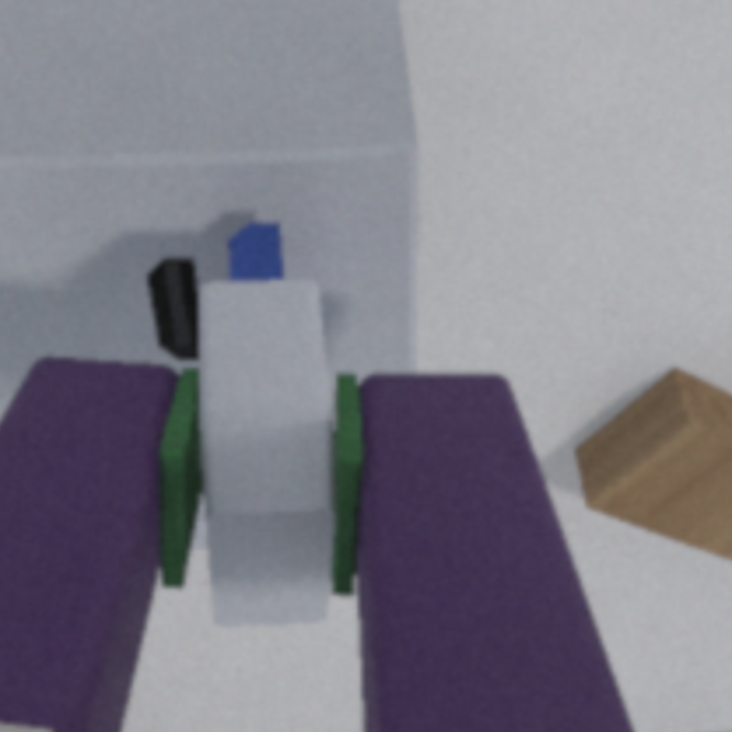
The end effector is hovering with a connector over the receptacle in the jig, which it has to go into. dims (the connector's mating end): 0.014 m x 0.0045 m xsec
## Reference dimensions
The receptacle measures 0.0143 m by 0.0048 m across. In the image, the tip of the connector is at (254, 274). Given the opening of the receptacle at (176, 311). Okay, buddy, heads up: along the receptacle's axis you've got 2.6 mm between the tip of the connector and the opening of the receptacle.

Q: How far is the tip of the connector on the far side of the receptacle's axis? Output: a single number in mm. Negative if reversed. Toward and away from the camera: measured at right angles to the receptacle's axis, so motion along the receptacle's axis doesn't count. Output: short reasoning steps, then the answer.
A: Tip at (254, 274), receptacle at (176, 311)
Gap along the axis ≈ 2.6 mm
Pushed straight in, it lands at (254, 255)
Its miss has a component of 62.0 px closer to the camera
Scale that way ≈ 7.58 px/mm
Offset = 62.0 / 7.58 = 8.2 mm
Final answer: -8.2

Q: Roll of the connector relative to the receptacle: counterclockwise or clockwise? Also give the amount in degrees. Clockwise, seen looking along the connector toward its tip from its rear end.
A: 4° clockwise

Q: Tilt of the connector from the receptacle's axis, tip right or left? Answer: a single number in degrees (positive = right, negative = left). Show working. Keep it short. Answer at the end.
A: Tip at (254, 274)
30 mm back along its center line: (270, 565)
If it were straight, that would be at (243, 547)
The difference has a component of 29.2 px right
At about 13.66 px/mm, that's 29.2 / 13.66 = 2.1 mm
Its rear end leans asin(2.1 / 30) = 4° that way, so its tip points left
Final answer: -4
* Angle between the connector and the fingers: 30°
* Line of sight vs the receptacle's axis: 45°
